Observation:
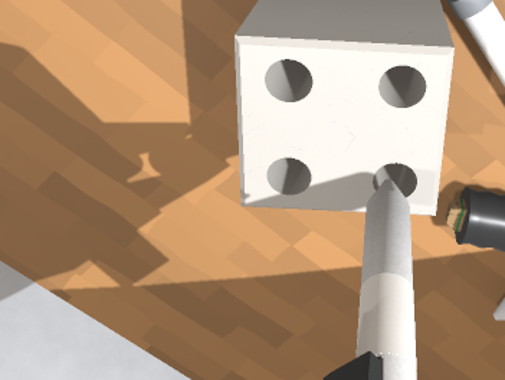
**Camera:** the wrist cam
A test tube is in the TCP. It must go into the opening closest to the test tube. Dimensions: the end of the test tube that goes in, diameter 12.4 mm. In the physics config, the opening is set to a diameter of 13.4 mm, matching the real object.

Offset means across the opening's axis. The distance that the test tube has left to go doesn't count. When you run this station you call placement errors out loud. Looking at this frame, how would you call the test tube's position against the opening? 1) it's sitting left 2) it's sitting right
1

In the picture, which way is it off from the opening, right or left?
left

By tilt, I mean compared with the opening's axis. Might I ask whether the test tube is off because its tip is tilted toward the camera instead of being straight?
Yes

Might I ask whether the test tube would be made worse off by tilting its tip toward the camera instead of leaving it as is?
Yes

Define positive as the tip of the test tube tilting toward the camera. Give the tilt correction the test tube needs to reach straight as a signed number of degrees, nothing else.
-2
